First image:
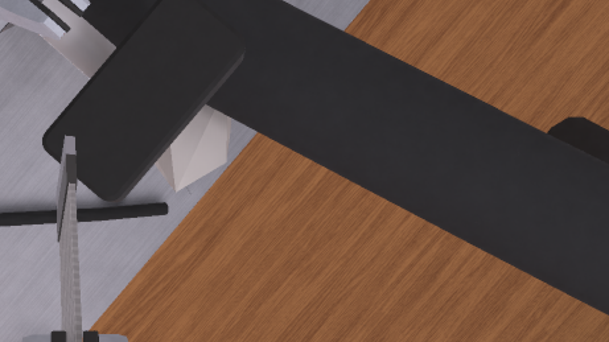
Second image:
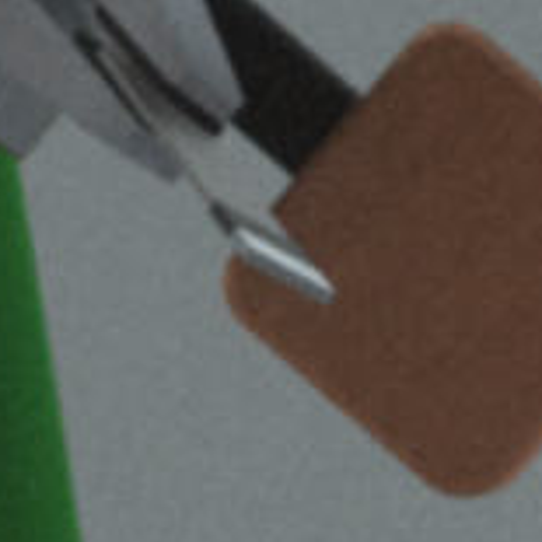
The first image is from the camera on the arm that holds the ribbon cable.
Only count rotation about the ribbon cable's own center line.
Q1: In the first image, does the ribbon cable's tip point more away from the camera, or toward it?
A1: Away

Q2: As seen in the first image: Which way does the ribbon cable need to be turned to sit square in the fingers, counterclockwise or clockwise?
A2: Counterclockwise

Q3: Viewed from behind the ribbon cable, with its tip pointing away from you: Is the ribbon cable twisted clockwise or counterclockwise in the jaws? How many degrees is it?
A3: Clockwise, 8°
